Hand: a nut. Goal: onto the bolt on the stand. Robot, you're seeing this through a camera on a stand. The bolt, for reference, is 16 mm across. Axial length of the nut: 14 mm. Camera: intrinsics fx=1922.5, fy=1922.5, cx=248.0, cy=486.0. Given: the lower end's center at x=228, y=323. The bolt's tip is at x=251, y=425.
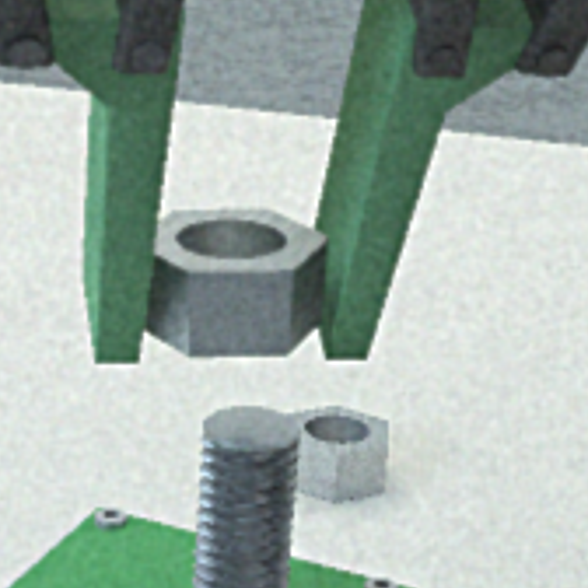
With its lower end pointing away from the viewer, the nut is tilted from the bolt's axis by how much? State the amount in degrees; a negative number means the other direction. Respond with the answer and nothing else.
1

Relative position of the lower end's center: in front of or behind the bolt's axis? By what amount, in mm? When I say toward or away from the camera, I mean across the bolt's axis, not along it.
in front, 1.2 mm
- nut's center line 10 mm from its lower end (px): x=230, y=261
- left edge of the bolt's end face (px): x=205, y=422
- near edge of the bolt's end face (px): x=250, y=445
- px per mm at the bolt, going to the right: 6.4
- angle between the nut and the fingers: 22 degrees
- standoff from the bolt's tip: 17.3 mm
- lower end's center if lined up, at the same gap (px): x=258, y=322
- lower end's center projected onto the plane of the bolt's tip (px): x=222, y=426
